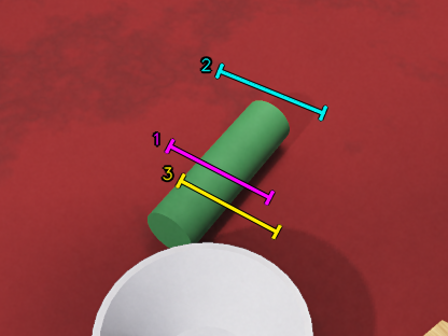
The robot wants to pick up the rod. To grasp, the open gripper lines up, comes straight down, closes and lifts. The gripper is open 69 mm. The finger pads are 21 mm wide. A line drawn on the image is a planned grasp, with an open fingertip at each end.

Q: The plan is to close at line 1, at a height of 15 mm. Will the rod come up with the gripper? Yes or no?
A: Yes
